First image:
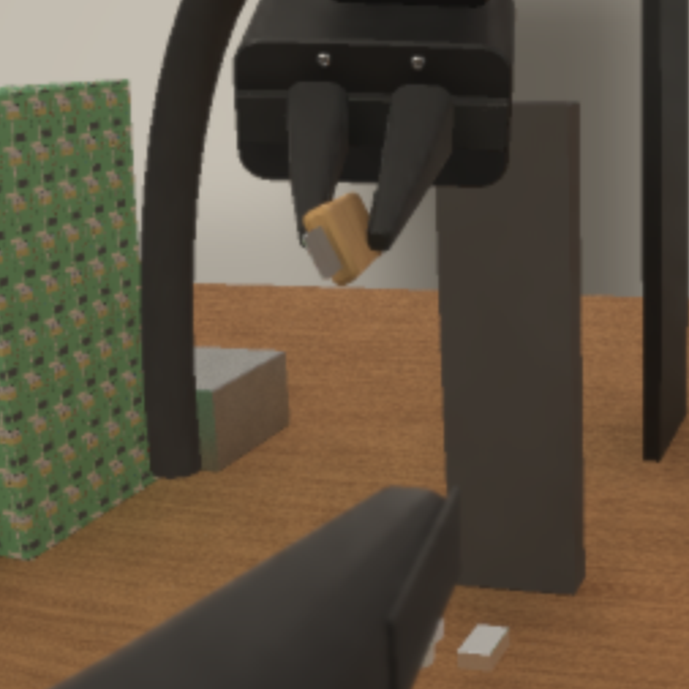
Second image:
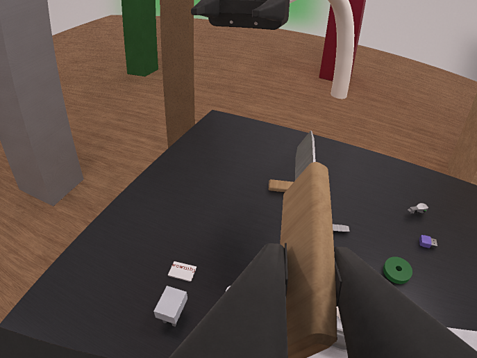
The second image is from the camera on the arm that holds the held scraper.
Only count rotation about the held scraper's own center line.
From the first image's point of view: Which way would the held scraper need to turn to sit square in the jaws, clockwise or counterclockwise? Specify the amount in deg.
clockwise, 29 degrees
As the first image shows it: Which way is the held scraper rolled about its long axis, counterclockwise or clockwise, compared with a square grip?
counterclockwise
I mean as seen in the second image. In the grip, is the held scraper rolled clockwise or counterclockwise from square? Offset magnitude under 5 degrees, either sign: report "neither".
clockwise
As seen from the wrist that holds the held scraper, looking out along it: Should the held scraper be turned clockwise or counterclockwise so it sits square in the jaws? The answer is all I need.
counterclockwise
